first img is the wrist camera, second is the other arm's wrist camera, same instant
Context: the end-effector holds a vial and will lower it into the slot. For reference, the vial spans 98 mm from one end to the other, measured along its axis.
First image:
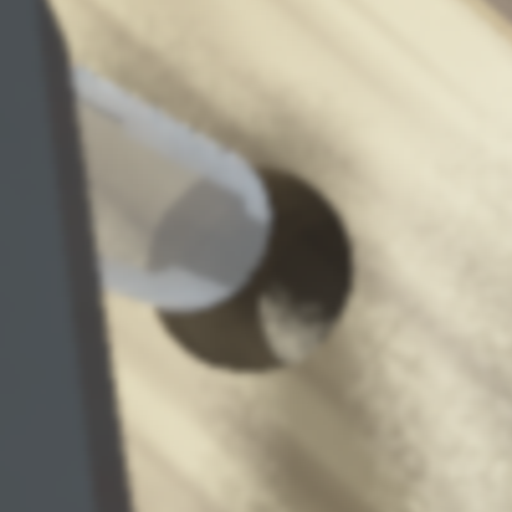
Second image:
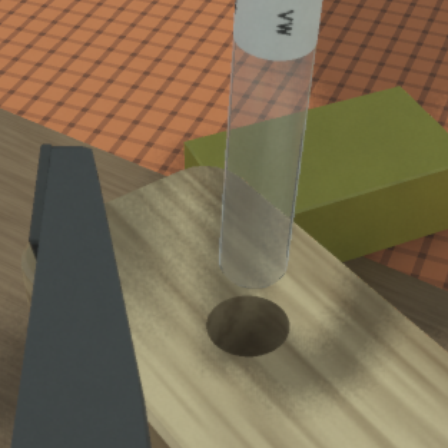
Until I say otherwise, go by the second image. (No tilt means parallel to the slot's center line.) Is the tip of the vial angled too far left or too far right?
Too far left
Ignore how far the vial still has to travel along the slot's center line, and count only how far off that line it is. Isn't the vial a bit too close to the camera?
Yes
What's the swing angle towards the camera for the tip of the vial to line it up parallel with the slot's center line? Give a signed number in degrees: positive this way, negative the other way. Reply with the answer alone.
3
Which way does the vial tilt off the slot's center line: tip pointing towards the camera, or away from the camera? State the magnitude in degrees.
3 degrees away
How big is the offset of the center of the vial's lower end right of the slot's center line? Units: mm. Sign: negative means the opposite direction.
0.6
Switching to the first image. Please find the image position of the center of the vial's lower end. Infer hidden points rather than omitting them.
(186, 225)
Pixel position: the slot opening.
(250, 269)
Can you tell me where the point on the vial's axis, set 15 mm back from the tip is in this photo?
(121, 196)
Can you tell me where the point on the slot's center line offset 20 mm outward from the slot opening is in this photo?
(191, 249)
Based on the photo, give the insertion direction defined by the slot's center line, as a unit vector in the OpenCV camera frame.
[0.00, 0.12, 0.99]
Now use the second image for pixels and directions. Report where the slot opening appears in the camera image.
(248, 325)
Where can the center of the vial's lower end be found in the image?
(252, 265)
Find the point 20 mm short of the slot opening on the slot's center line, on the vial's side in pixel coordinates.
(249, 246)
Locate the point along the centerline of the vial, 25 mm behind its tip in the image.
(263, 158)
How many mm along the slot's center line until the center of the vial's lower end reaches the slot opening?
17.3 mm
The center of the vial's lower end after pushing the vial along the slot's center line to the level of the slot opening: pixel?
(250, 333)
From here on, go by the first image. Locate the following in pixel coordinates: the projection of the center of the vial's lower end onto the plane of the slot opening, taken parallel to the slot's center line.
(238, 244)
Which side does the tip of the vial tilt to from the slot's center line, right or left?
right
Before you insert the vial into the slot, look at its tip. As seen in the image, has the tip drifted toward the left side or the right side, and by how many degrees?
The right side, 3 degrees
